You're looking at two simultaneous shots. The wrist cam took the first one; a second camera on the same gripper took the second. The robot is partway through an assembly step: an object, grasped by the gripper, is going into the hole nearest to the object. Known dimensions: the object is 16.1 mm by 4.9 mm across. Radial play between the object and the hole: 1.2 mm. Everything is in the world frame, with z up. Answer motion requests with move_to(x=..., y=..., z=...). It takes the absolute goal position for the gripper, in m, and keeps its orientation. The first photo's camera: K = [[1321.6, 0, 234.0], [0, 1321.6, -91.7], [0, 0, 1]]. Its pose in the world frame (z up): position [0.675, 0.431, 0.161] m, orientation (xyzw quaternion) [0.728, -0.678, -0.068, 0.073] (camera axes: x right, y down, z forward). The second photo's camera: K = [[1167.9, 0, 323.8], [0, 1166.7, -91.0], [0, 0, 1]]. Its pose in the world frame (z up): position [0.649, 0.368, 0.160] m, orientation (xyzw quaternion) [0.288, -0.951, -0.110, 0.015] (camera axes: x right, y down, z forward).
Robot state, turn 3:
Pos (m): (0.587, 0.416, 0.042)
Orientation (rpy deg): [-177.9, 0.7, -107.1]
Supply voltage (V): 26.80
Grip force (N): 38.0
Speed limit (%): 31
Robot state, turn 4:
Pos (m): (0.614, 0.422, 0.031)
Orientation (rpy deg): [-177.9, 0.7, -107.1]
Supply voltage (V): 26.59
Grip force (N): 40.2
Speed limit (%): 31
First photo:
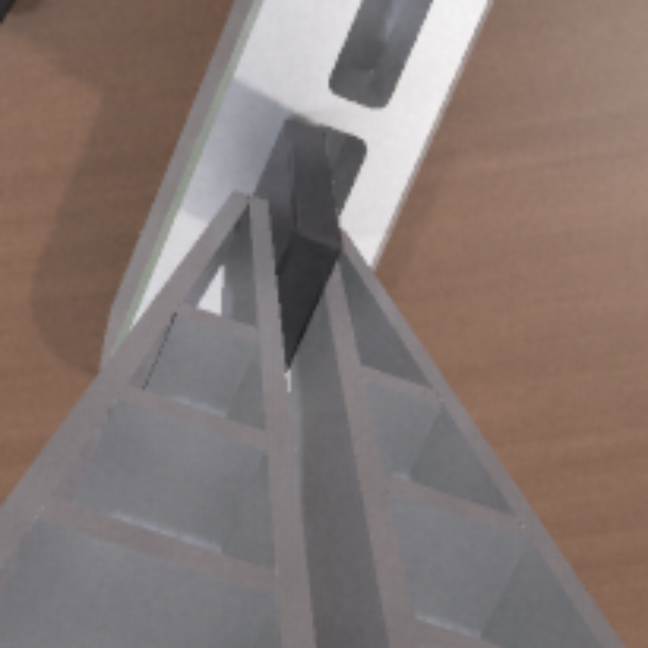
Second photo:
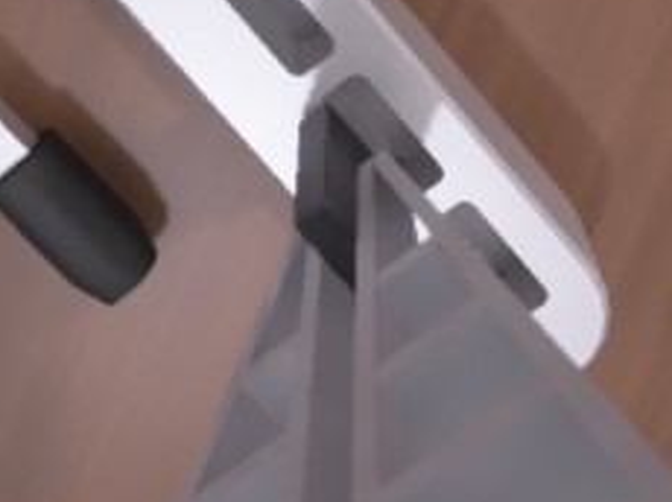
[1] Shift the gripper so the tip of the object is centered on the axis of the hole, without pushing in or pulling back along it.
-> move_to(x=0.612, y=0.418, z=0.031)

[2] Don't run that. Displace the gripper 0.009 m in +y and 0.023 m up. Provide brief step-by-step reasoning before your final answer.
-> Now at (0.614, 0.422, 0.031)
Move by (0.000, 0.009, 0.023)
x: 0.614 + 0.000 = 0.614
y: 0.422 + 0.009 = 0.431
z: 0.031 + 0.023 = 0.054
Final answer: move_to(x=0.614, y=0.431, z=0.054)

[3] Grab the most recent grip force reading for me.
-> 40.2 N
